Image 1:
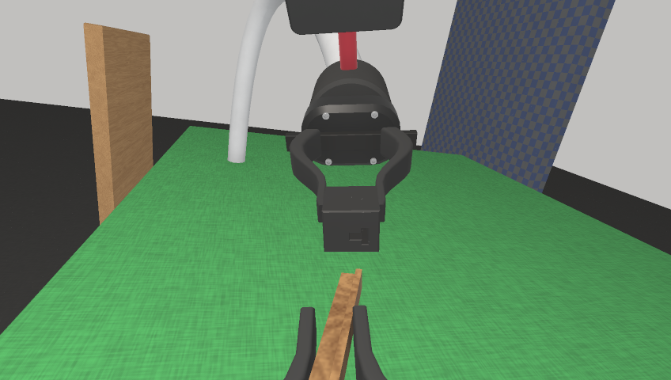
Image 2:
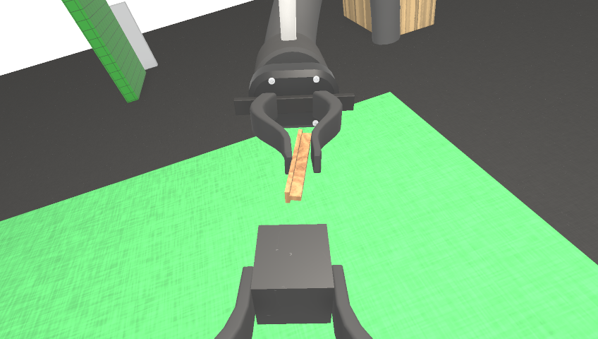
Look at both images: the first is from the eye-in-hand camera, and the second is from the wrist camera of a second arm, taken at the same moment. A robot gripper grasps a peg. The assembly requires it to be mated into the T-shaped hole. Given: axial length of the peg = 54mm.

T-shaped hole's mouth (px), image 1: (358, 236)
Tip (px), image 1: (351, 277)
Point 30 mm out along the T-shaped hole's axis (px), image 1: (360, 277)
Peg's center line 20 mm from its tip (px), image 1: (343, 310)
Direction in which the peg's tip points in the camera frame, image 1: [0.19, -0.33, 0.93]
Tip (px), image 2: (292, 198)
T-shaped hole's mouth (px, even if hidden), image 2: (284, 245)
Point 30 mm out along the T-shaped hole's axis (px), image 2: (286, 197)
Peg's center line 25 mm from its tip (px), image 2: (299, 165)
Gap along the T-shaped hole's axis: 29.6 mm
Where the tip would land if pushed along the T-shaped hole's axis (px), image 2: (292, 245)
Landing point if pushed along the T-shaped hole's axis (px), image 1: (351, 236)
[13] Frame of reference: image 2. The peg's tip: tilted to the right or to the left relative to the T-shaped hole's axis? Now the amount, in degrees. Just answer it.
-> 8° left
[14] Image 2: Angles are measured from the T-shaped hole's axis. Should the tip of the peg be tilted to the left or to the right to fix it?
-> The tip should be tilted to the right.
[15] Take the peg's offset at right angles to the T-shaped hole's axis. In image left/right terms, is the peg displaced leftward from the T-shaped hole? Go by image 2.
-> No
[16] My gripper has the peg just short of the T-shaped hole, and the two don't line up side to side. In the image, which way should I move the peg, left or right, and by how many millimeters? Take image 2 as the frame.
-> Left, 3.4 mm
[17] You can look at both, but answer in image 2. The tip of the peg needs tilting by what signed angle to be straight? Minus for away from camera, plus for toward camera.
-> +6°
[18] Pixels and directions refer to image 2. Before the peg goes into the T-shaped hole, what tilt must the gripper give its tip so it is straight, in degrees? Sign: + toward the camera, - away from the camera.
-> +6°
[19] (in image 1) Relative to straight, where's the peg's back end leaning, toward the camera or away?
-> It's leaning toward the camera.
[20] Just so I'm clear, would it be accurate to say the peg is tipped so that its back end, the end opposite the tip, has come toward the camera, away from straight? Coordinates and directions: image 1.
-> Yes
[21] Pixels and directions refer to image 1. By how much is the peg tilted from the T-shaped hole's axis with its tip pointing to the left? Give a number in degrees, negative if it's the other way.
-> -8
